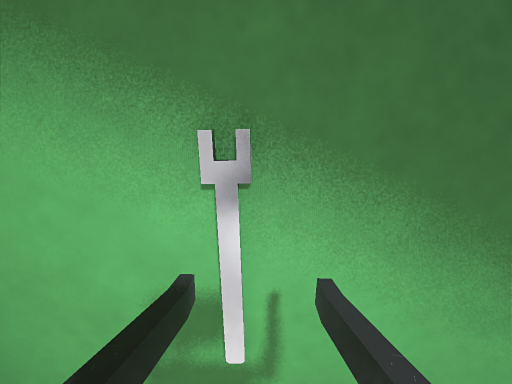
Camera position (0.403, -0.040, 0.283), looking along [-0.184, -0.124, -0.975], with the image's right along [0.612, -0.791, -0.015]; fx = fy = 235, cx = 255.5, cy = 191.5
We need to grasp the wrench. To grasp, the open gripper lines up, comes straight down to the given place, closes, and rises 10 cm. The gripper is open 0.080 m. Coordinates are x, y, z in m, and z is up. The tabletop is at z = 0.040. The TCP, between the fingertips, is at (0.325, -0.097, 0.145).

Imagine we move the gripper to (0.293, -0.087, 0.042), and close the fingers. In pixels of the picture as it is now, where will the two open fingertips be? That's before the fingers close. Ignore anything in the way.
(195, 244) and (268, 246)

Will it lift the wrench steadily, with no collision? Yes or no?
Yes
